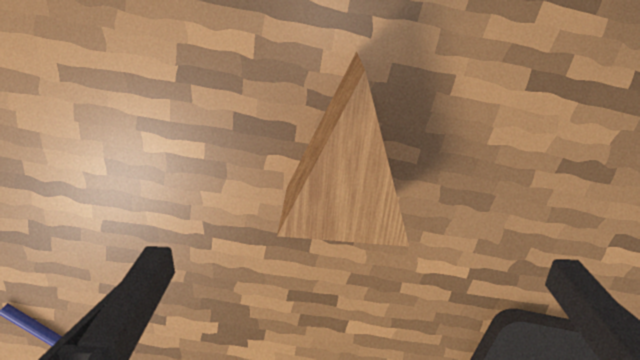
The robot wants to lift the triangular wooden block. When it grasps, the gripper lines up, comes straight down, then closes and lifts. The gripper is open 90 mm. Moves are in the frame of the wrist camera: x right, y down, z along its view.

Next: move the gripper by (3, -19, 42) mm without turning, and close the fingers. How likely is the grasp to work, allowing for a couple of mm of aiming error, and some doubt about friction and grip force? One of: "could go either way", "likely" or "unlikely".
could go either way

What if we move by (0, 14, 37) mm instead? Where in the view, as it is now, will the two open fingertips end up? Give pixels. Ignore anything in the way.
(214, 280) and (484, 288)

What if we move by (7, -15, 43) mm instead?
(238, 193) and (496, 201)

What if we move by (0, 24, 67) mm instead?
(233, 286) and (454, 293)
